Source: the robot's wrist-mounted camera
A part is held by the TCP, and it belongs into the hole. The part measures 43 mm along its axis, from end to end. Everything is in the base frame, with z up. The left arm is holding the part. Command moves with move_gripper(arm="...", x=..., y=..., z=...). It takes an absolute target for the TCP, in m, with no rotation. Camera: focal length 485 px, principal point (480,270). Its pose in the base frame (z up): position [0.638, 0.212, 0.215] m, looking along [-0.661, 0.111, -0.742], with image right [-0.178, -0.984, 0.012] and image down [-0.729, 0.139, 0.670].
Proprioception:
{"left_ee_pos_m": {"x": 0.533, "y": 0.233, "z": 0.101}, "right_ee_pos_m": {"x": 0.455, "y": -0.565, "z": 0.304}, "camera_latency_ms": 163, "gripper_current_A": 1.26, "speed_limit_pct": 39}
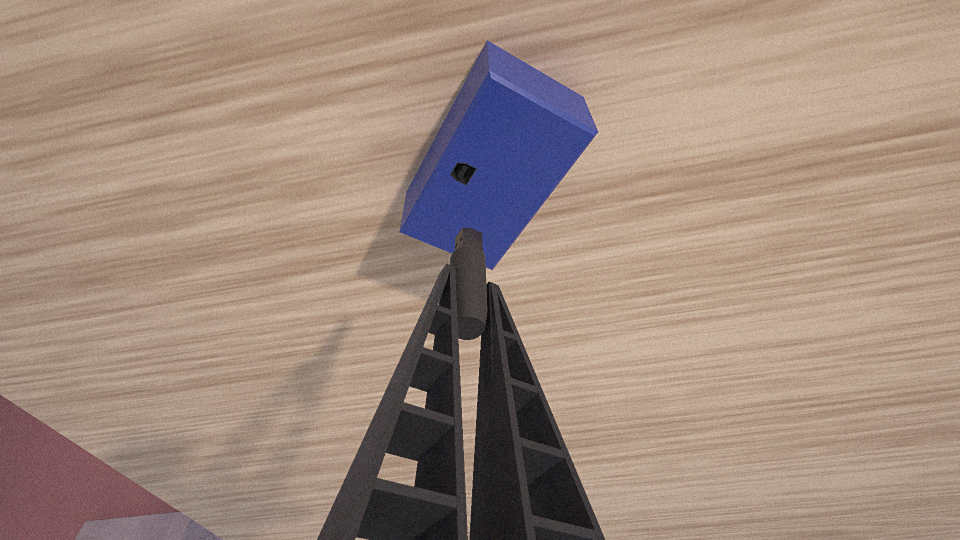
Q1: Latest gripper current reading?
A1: 1.26 A
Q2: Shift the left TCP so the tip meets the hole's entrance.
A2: move_gripper(arm="left", x=0.534, y=0.235, z=0.059)
